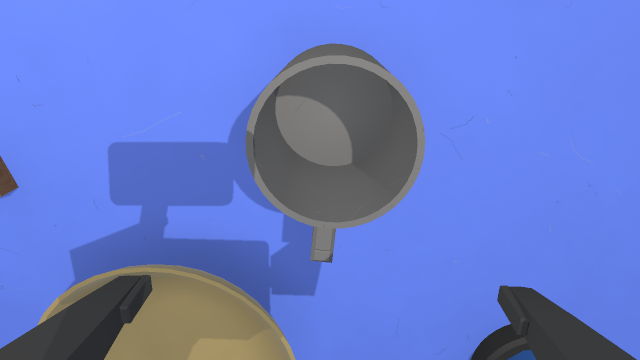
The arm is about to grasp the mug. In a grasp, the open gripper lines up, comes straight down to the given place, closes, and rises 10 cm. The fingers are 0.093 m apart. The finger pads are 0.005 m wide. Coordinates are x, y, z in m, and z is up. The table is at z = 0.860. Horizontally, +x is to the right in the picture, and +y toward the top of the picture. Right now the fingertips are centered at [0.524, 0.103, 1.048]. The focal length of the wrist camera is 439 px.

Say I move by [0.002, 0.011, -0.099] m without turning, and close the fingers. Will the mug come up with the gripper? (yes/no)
yes

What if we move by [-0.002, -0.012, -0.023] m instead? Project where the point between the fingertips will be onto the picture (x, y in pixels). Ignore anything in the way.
[319, 277]

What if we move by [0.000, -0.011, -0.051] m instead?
[325, 236]

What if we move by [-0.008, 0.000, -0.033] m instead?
[300, 230]

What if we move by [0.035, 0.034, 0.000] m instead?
[468, 166]

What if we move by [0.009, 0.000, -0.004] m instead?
[357, 280]

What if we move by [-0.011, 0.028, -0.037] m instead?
[293, 149]
